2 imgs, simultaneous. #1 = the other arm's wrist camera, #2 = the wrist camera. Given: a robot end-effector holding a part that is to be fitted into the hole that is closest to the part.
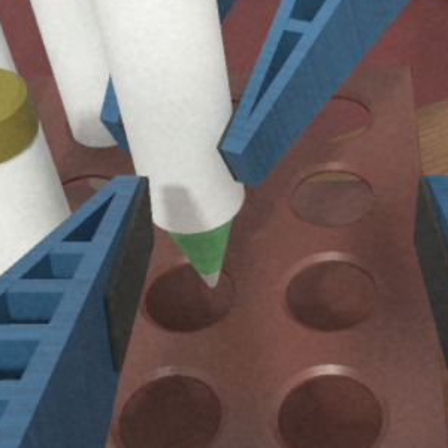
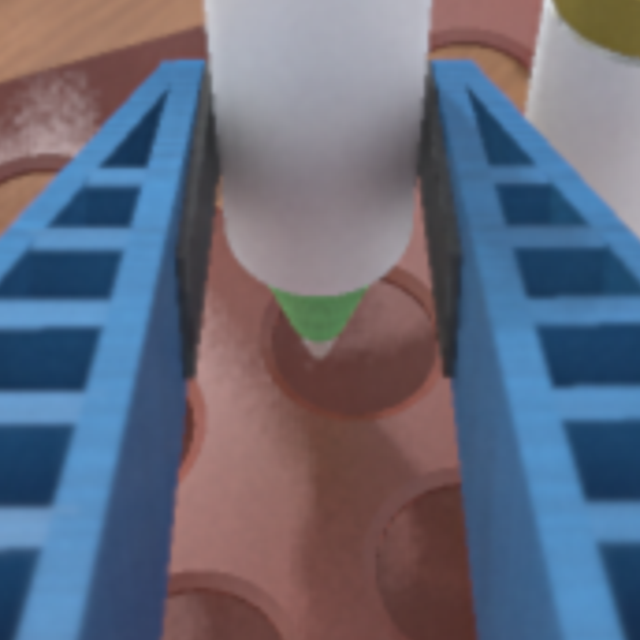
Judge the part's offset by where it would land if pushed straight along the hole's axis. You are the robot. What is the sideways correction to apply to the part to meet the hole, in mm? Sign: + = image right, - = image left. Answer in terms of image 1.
-5 mm
